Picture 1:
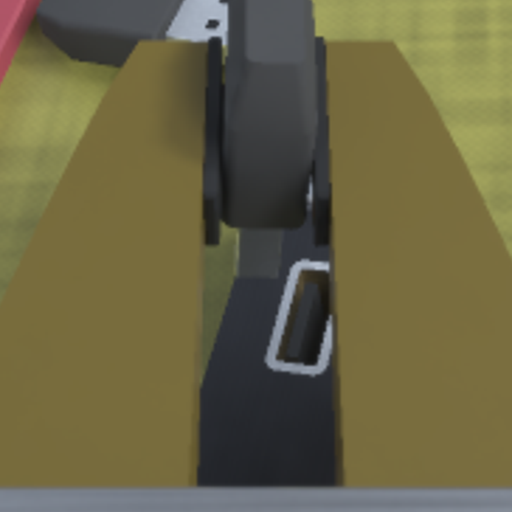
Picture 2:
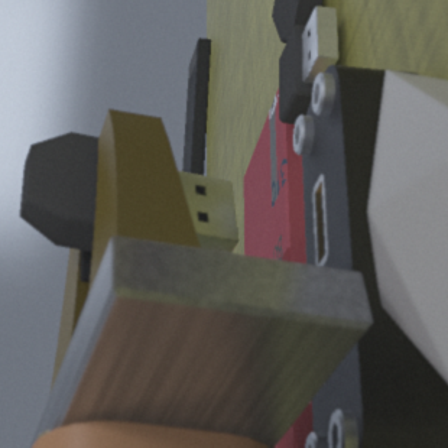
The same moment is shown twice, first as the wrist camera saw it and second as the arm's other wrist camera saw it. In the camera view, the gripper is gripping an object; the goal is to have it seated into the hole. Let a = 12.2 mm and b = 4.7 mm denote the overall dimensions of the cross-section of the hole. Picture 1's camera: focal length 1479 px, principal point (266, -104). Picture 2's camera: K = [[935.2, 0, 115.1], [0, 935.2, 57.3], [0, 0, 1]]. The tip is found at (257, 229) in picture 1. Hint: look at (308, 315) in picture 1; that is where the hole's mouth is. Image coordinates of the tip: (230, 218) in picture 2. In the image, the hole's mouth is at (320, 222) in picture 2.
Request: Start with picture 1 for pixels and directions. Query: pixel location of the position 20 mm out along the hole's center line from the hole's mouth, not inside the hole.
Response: (281, 200)

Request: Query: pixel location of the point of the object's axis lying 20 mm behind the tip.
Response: (267, 109)

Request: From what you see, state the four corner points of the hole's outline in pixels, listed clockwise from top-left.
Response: (300, 267), (340, 272), (316, 367), (274, 361)

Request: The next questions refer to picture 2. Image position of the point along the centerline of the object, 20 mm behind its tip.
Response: (109, 195)

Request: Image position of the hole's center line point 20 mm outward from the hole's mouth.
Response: (191, 209)

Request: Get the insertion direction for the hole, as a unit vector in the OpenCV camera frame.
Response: [1.00, 0.10, 0.01]

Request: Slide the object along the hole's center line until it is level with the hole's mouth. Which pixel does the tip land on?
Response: (313, 226)

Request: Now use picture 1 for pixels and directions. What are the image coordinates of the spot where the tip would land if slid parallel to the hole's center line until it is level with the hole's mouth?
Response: (275, 303)

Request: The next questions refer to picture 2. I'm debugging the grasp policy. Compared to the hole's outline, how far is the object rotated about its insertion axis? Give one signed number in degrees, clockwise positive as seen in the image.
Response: -14.1°

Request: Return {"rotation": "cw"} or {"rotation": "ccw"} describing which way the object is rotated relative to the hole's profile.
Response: {"rotation": "ccw"}

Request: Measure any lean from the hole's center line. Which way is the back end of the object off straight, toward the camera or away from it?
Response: Toward the camera, by 11.5°.

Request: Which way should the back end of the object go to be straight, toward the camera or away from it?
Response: Away from the camera, by 11.5°.

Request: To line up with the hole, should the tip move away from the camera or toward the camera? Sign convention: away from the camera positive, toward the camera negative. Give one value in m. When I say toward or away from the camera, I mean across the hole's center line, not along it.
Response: -0.0041

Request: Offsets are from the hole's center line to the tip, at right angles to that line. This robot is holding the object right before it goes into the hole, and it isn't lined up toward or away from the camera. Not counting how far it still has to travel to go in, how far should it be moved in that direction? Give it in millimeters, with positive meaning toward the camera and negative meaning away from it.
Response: +4.1 mm

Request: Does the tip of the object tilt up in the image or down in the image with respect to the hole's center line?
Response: down

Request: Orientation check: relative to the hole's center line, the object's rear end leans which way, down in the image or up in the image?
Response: up
